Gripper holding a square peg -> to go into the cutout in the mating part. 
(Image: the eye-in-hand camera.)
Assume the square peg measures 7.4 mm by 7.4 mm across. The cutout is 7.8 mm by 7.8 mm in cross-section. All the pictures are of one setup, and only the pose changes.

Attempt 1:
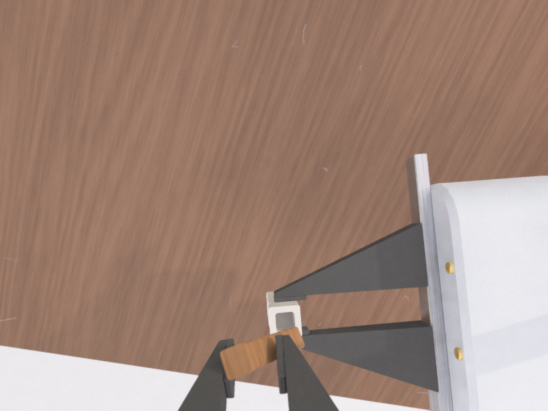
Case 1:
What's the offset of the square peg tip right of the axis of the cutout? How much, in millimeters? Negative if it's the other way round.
0.8

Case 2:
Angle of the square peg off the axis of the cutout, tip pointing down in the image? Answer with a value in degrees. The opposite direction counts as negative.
6

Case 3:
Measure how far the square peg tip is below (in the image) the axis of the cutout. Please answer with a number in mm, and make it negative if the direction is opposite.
1.0

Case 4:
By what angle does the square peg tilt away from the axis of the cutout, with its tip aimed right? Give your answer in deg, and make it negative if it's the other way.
25

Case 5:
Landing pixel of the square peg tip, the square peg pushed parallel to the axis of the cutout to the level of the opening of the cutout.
[287, 324]

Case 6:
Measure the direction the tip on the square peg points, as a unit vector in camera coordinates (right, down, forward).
[0.38, 0.17, 0.91]

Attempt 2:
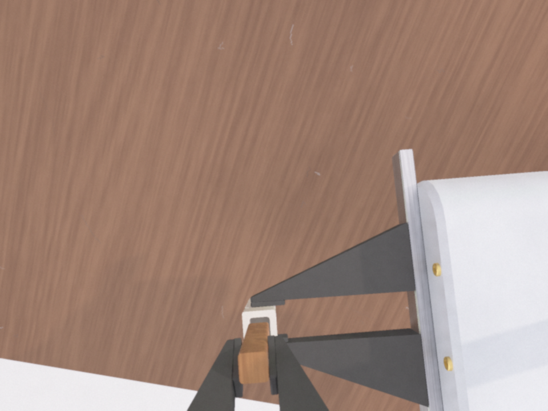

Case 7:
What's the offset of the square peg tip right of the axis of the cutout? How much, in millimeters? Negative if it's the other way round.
0.0

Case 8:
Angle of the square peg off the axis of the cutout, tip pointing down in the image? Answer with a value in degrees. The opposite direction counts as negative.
0

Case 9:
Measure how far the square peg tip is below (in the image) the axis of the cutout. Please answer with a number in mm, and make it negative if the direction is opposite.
0.0

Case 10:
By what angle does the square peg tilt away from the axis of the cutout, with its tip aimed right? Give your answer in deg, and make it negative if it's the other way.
0

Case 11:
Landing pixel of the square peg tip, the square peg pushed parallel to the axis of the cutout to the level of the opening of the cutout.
[259, 327]

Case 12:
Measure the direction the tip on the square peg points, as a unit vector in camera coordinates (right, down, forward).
[0.00, 0.11, 0.99]

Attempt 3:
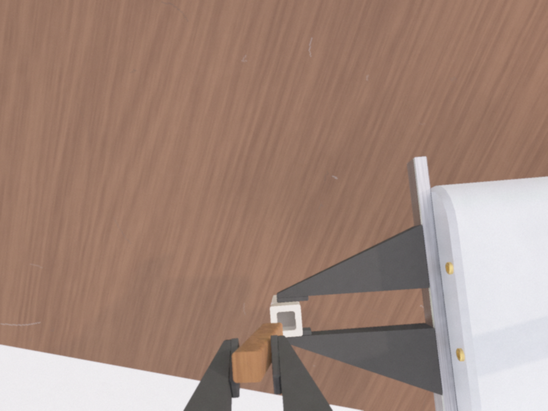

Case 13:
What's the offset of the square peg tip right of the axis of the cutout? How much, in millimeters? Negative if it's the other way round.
-4.9

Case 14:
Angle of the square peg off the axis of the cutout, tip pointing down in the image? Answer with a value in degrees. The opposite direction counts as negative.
0

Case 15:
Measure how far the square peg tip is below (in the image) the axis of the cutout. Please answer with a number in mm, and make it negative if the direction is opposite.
0.0

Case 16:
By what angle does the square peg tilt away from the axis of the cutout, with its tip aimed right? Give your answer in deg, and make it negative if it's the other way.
7

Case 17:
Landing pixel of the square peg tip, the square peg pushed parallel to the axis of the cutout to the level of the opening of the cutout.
[274, 321]

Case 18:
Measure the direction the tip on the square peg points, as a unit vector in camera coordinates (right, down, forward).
[0.15, 0.11, 0.98]

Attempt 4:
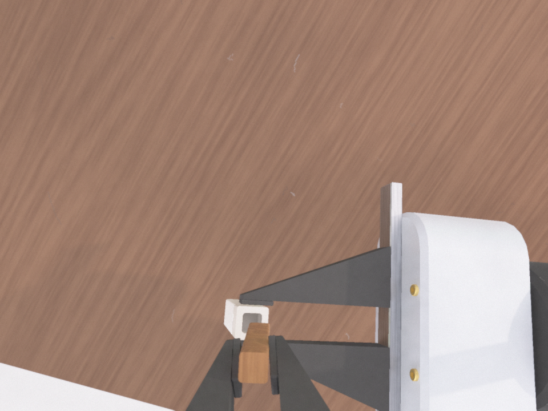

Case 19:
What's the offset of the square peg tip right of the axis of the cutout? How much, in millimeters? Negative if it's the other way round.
-0.2

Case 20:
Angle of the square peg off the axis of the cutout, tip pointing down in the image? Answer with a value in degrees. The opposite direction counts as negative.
-3

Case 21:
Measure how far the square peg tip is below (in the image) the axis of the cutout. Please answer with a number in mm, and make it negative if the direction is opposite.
1.5

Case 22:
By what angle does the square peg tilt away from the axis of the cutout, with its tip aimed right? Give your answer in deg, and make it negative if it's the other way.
12

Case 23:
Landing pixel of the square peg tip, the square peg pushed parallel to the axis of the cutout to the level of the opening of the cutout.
[251, 327]

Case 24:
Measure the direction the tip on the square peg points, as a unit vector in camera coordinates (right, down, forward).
[0.00, 0.11, 0.99]

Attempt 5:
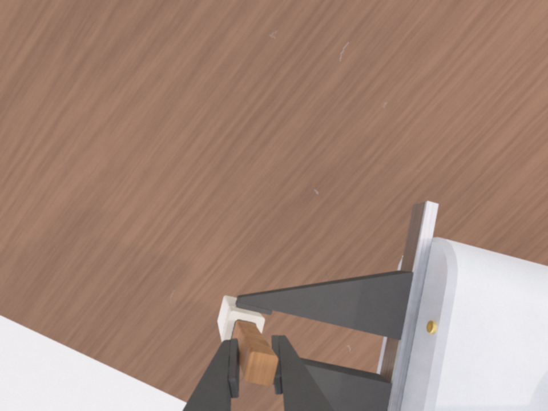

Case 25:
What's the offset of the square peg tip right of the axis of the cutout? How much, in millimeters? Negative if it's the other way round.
0.0

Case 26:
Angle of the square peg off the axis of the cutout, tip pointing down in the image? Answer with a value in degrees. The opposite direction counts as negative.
0

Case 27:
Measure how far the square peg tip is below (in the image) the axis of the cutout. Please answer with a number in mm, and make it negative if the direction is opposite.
0.0

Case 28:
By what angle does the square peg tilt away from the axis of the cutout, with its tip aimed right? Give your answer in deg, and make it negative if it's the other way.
0

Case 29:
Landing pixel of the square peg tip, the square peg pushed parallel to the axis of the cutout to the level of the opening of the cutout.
[243, 332]

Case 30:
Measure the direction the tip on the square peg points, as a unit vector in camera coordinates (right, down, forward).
[-0.18, 0.09, 0.98]

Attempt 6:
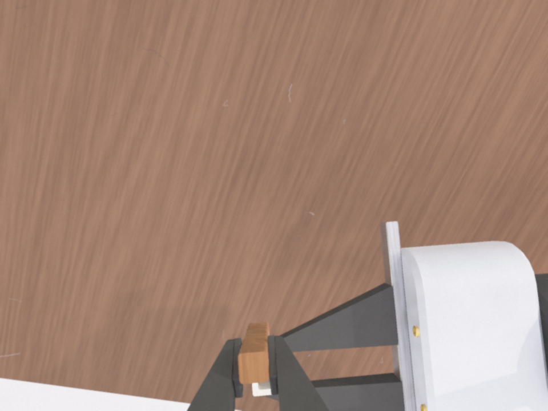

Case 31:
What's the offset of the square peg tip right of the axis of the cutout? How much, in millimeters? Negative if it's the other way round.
-2.4

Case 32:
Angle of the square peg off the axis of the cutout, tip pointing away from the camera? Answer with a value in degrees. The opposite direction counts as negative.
2

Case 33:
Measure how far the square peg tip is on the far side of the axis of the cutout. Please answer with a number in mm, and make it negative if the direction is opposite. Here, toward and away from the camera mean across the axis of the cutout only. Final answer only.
-29.8

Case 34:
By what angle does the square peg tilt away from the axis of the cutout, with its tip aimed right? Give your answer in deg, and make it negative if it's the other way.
2

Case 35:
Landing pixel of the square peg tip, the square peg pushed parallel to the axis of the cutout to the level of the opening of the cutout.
[259, 312]

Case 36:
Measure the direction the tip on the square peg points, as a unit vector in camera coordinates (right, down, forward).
[0.00, 0.11, 0.99]

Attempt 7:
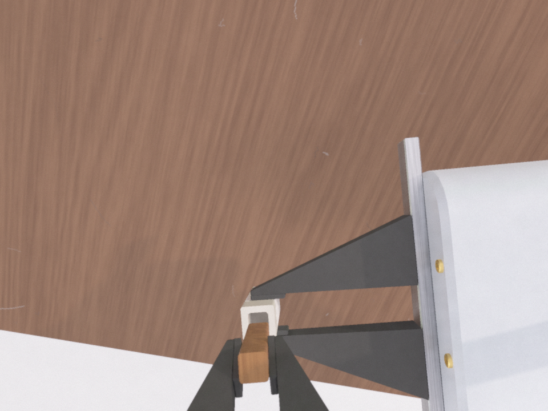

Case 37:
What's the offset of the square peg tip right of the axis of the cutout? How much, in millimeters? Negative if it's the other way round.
1.3

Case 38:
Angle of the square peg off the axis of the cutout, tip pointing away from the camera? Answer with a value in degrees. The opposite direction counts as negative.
6

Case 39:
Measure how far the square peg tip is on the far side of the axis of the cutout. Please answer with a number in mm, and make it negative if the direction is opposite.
0.5

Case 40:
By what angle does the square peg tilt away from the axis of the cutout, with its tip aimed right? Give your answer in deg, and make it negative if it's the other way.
-1

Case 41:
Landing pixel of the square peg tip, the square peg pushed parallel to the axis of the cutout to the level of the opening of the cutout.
[261, 325]

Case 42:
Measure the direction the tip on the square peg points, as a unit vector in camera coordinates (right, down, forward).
[0.00, 0.11, 0.99]

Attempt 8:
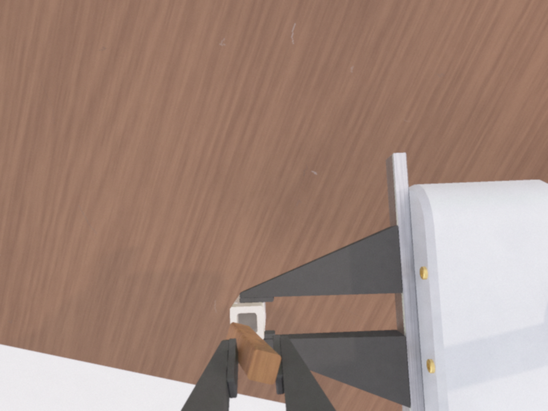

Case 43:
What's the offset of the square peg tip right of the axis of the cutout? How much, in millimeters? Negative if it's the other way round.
-2.3

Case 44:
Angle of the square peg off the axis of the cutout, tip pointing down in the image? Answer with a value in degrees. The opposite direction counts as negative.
1

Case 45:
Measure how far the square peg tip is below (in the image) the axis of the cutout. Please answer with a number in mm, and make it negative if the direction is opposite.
1.4

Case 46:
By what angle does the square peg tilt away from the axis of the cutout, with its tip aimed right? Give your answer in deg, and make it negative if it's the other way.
-14

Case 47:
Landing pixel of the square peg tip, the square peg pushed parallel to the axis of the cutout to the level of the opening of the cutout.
[240, 327]

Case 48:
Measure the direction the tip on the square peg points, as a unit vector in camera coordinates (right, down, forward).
[-0.24, 0.11, 0.96]
